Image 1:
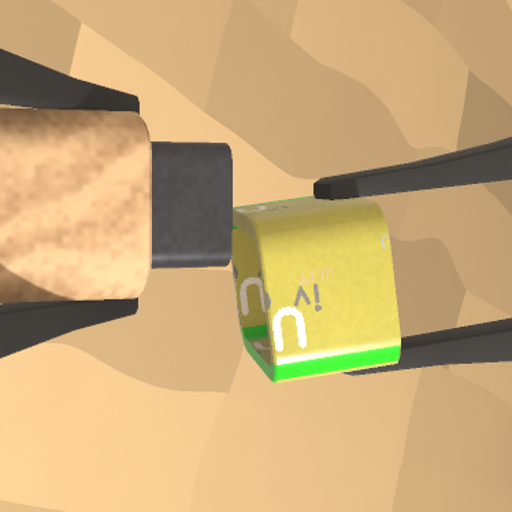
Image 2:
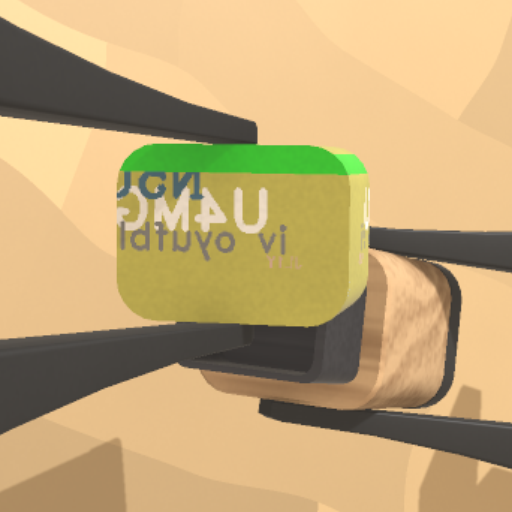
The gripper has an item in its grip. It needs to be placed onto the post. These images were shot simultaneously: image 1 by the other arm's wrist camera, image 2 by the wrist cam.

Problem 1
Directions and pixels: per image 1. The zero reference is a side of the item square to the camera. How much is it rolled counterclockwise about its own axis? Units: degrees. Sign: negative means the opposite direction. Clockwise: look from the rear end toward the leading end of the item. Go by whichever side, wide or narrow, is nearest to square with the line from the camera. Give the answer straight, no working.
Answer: 10.1

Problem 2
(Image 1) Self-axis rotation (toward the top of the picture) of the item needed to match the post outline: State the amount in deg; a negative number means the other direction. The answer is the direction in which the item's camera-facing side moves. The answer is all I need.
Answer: 2.8

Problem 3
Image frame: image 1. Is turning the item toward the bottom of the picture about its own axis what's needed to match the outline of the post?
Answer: No

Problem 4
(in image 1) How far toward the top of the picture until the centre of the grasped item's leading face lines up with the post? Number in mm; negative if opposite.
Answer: 13

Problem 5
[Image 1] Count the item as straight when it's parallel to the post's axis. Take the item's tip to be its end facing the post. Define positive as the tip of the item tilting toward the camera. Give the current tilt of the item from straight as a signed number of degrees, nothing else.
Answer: -16.3

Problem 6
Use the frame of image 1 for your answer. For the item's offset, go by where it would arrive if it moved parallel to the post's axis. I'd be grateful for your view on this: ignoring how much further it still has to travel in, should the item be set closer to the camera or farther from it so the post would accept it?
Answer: farther

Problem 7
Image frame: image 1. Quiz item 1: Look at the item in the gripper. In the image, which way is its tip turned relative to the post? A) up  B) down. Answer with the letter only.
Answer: B

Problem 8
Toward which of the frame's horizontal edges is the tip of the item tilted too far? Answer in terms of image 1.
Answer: Toward the bottom edge
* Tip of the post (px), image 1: (197, 204)
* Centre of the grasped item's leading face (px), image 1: (248, 291)
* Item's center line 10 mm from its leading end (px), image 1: (315, 280)
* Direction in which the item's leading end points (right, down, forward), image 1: [-0.98, 0.14, -0.11]
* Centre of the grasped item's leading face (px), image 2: (261, 227)
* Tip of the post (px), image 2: (250, 316)
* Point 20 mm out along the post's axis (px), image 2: (177, 309)
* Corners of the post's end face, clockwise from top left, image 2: (184, 251), (333, 264), (320, 385), (171, 365)
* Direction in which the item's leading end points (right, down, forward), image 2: [0.19, -0.06, 0.98]
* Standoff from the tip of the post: 6 mm
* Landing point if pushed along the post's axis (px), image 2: (282, 232)
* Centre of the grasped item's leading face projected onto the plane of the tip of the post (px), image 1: (207, 292)

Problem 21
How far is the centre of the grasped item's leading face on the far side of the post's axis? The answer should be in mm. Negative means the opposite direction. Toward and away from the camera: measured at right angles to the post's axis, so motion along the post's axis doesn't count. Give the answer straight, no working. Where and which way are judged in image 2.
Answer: -3

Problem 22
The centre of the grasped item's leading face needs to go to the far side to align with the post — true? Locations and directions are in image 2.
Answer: Yes
